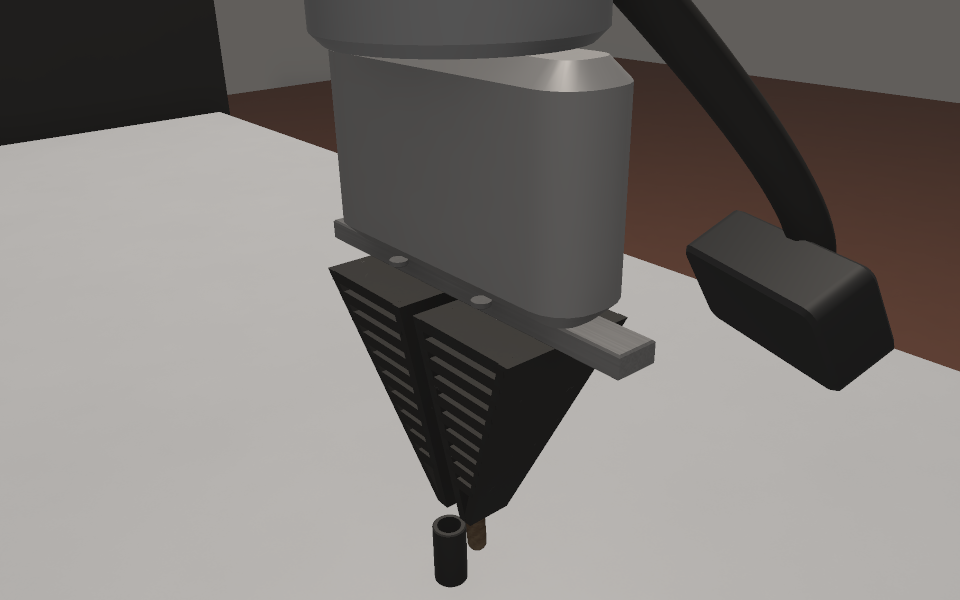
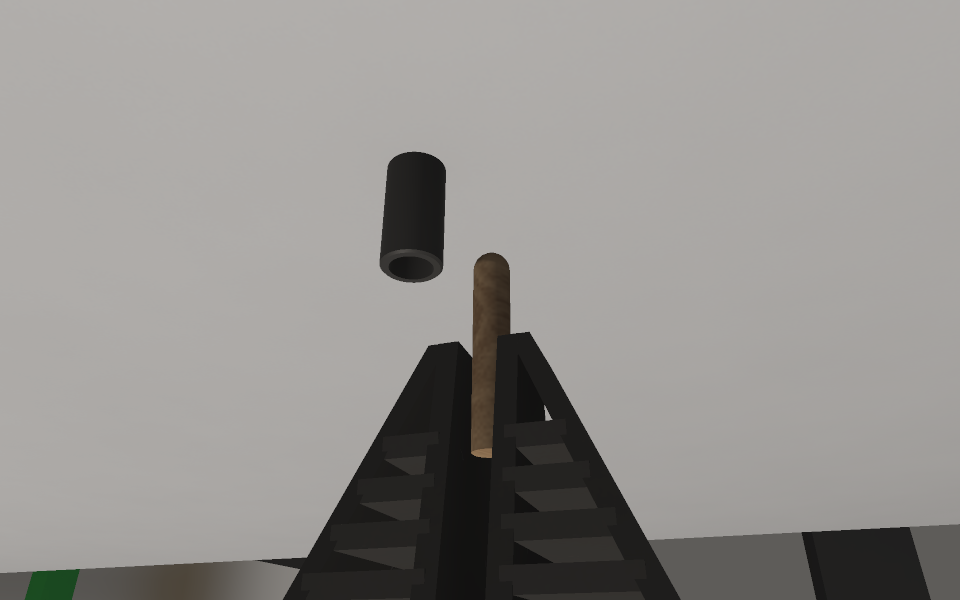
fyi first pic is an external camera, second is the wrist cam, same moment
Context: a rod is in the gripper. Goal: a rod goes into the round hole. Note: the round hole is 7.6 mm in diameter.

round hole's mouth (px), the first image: [449, 524]
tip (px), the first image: [477, 547]
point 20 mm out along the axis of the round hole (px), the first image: [447, 472]
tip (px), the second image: [491, 255]
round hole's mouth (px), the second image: [411, 268]
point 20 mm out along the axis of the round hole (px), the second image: [404, 381]
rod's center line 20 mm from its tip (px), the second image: [491, 373]
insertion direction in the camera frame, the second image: [0.00, -0.88, 0.48]
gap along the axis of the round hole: 0.2 mm
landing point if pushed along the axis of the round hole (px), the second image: [491, 254]
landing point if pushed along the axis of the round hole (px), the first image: [477, 548]
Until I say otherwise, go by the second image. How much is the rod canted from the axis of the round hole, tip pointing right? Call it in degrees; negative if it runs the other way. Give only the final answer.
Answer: 0
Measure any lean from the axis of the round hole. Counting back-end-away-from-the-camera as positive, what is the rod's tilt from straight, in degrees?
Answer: 2 degrees
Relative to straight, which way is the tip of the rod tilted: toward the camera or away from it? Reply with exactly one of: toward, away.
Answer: toward
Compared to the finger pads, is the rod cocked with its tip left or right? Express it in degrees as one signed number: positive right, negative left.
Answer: 1
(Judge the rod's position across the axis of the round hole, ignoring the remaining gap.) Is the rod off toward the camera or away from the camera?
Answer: toward the camera
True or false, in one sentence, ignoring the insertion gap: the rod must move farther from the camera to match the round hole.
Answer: True, it must move farther from the camera.
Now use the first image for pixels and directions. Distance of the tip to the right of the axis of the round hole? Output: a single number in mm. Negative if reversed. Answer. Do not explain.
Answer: 8.5
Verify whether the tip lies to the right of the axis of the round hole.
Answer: yes
